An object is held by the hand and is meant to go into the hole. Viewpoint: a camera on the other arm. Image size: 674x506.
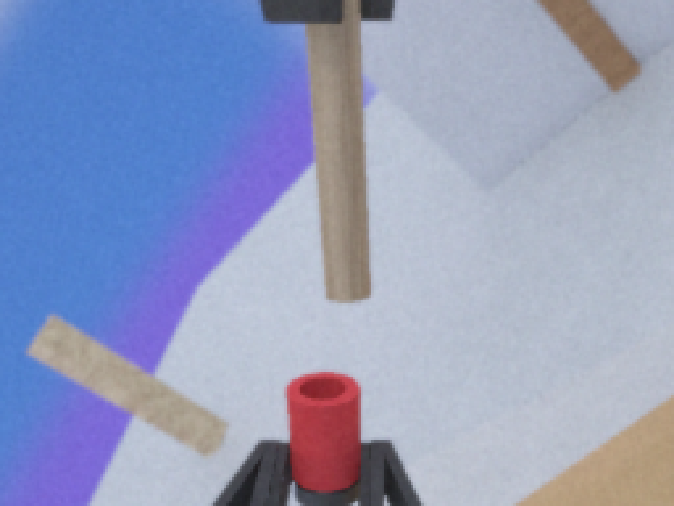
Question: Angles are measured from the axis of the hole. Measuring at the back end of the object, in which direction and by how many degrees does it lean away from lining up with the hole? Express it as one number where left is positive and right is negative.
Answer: +2°
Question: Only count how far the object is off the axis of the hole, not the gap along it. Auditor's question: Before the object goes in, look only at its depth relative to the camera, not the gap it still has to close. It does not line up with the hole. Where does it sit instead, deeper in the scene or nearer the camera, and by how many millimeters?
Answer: Nearer the camera, 3.5 mm
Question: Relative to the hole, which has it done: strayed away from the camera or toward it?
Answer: toward
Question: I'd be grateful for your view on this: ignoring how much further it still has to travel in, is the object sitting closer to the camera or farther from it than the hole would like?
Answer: closer
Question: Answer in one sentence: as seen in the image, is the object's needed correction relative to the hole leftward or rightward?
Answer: Its needed correction is leftward.
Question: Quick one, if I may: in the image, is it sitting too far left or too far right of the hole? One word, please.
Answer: right
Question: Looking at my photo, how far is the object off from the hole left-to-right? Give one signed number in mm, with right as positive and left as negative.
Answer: +4.9 mm
